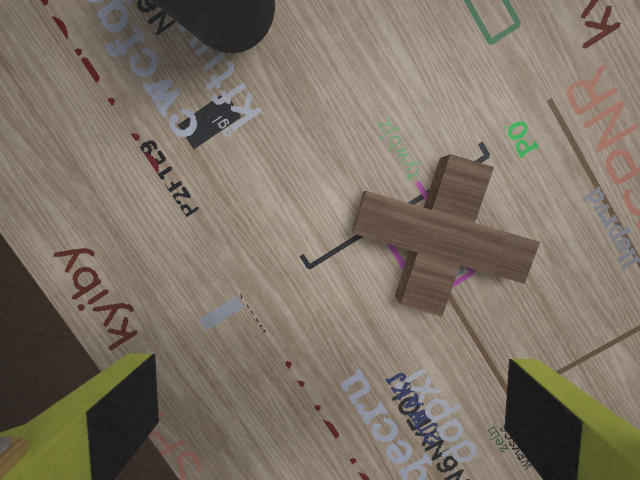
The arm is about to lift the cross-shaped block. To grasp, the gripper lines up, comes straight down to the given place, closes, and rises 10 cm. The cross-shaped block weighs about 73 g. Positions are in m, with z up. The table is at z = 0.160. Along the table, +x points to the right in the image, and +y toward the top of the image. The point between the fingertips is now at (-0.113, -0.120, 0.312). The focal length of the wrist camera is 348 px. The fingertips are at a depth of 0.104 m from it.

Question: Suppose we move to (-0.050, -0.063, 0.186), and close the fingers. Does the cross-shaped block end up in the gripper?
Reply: No

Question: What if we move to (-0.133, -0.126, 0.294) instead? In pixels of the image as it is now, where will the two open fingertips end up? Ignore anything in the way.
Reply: (128, 376) and (420, 381)

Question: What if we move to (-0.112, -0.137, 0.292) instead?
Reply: (188, 401) and (475, 406)
